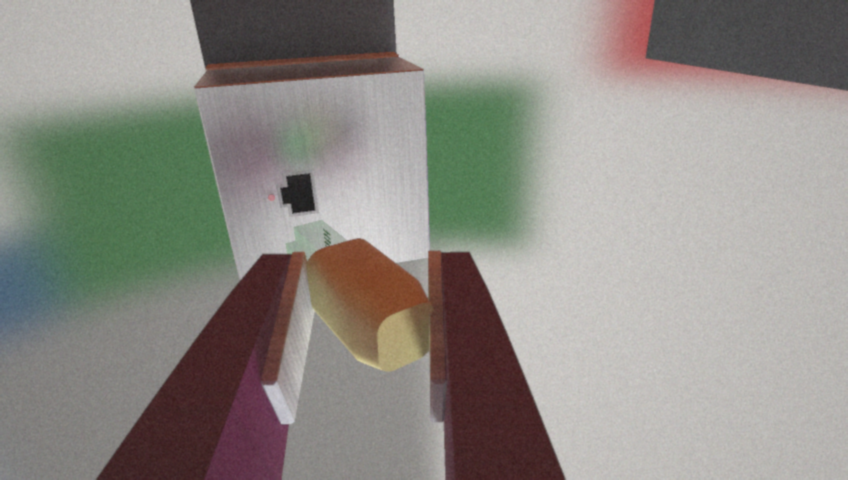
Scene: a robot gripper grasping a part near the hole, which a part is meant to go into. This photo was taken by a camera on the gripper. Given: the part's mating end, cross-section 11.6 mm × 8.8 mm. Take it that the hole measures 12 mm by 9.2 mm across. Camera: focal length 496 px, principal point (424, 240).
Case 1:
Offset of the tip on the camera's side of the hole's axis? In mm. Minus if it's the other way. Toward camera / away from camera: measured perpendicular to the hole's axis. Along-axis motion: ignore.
2.9
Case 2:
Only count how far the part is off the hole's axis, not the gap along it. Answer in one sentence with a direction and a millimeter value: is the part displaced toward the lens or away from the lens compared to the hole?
It is displaced 2.9 mm toward the lens.
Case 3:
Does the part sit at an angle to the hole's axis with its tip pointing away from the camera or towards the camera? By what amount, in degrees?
1° towards
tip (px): (310, 246)
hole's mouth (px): (301, 193)
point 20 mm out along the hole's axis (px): (305, 220)
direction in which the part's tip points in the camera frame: [-0.57, -0.37, 0.73]
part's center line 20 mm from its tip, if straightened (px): (317, 293)
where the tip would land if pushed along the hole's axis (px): (299, 184)
